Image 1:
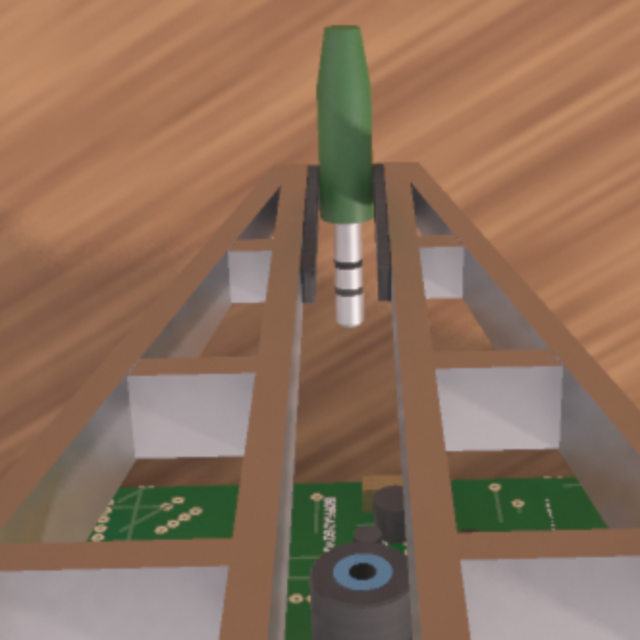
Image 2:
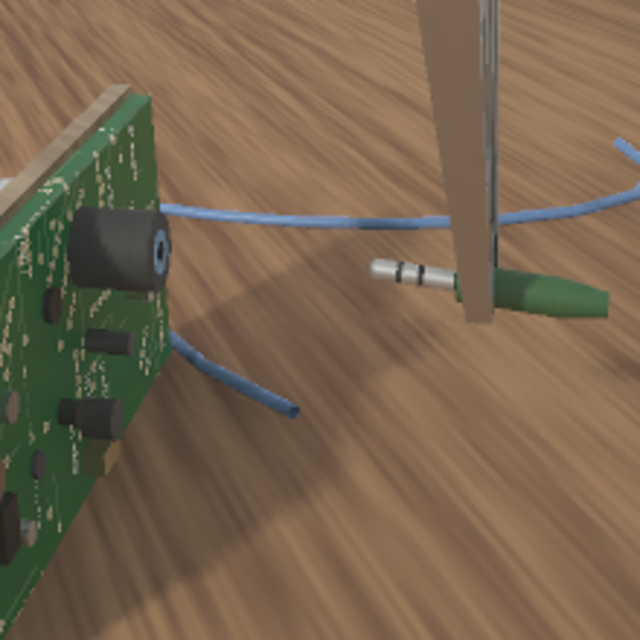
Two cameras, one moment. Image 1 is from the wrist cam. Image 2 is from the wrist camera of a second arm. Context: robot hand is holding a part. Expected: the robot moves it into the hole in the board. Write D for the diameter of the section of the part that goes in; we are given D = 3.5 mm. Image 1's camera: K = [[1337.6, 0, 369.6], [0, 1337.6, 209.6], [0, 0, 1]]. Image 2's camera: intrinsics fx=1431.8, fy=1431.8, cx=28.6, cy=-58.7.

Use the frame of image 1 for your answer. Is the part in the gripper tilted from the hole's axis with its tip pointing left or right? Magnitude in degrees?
0.0 degrees
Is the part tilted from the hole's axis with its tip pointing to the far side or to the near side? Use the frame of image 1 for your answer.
Near side
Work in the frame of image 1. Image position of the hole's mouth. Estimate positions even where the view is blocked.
(362, 571)
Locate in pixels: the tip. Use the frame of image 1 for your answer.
(349, 323)
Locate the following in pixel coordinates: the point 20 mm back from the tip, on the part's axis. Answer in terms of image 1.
(345, 169)
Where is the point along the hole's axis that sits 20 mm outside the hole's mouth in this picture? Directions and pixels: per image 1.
(359, 443)
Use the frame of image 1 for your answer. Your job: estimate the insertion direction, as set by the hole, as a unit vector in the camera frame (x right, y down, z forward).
[0.02, 0.93, 0.37]
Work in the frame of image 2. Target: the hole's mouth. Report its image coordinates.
(160, 251)
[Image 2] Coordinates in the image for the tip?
(371, 268)
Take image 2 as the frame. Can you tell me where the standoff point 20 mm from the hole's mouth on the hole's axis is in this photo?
(271, 259)
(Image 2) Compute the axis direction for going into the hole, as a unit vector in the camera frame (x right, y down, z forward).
[-0.93, 0.02, 0.37]
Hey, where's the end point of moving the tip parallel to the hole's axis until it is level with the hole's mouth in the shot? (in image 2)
(162, 254)
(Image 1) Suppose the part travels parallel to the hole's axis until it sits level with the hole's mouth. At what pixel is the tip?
(356, 568)
